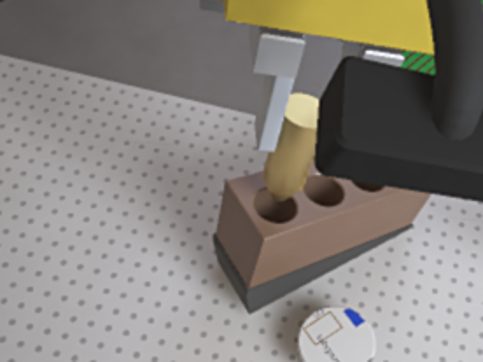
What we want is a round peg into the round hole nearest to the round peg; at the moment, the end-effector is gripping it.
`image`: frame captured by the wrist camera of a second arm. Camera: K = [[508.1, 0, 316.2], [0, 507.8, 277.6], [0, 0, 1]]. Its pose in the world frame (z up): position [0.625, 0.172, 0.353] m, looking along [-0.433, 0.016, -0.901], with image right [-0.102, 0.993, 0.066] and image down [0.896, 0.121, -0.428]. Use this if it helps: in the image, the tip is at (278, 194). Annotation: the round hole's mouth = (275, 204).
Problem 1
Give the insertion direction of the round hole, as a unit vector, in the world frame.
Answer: [0.15, -0.19, -0.97]
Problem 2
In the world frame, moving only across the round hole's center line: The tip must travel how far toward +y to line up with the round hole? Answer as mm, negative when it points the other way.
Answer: 0.1
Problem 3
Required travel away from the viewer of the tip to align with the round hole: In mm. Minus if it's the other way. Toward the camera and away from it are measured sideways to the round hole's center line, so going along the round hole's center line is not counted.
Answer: -0.5
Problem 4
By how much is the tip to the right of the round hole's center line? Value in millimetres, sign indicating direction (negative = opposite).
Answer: -0.1
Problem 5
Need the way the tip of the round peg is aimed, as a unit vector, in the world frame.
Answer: [0.15, -0.19, -0.97]
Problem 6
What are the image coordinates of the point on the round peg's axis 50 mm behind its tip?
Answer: (297, 135)
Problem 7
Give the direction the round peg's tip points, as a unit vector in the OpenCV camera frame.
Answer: [-0.27, 0.52, 0.81]
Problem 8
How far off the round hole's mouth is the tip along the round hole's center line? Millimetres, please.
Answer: 9.5 mm
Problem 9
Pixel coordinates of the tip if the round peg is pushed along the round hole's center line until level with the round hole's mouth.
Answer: (275, 204)
